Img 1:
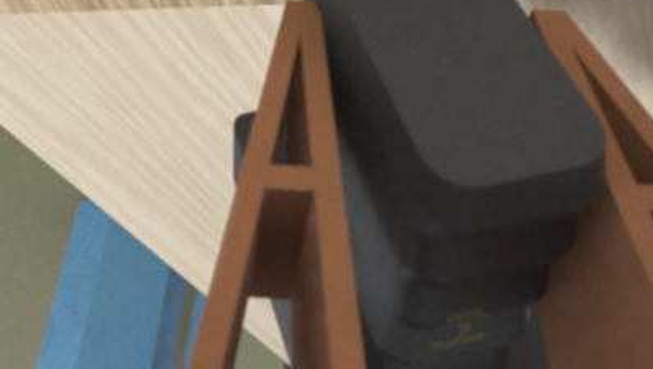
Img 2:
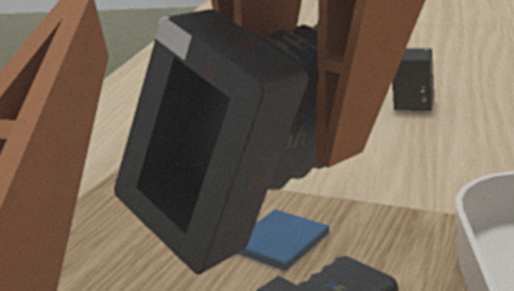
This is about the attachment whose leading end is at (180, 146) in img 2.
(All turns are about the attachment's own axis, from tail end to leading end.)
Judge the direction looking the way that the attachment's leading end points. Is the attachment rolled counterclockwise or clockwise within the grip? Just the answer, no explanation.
counterclockwise

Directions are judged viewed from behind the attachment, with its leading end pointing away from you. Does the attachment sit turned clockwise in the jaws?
no
